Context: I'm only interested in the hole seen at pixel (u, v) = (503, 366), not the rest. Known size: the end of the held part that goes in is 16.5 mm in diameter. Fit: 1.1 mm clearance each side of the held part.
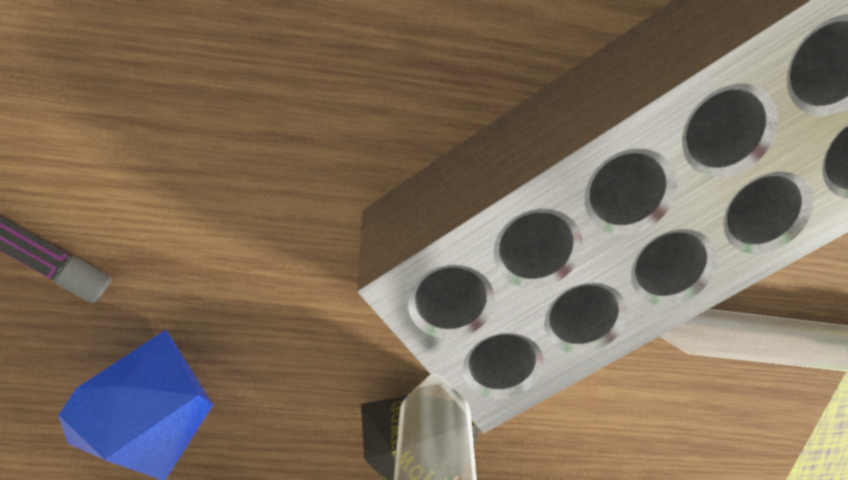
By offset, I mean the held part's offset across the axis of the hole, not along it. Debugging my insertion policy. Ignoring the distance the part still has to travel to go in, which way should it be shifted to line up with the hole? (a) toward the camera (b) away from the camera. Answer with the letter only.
b
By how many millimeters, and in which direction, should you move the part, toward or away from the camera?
6.1 mm away from the camera
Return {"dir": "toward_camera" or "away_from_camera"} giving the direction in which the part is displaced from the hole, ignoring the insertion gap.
{"dir": "toward_camera"}
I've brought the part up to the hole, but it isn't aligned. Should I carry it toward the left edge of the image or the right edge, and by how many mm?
The right edge, 18.5 mm
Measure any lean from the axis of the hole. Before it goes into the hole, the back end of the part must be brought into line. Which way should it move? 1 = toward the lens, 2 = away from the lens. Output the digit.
2
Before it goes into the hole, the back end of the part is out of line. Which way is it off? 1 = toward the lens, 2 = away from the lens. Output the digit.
1
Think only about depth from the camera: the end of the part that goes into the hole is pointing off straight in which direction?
Away from the camera
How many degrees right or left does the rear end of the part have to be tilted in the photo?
3° right.
